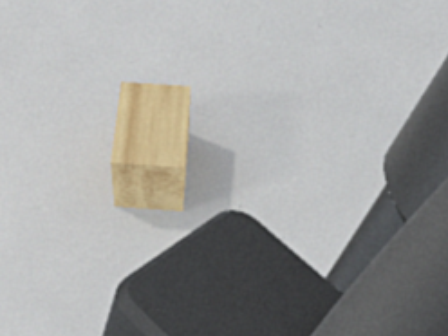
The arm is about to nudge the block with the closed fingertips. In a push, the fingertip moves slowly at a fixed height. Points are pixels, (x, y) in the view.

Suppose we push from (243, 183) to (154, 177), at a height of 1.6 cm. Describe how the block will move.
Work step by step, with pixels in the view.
In the view, it goes mostly left.
The center of mass is at (152, 146).
The push's line passes below the center of mass.
Pushing left, below the center of mass, turns it clockwise.
Answer: It slides, and turns clockwise by about 40° (seen from above).
